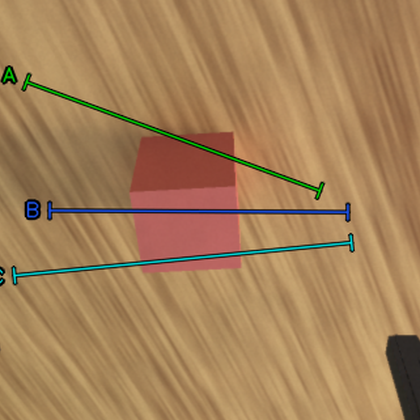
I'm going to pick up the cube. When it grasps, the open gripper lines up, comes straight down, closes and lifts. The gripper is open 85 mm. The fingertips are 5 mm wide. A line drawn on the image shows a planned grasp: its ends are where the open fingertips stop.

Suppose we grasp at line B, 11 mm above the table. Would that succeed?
Yes.
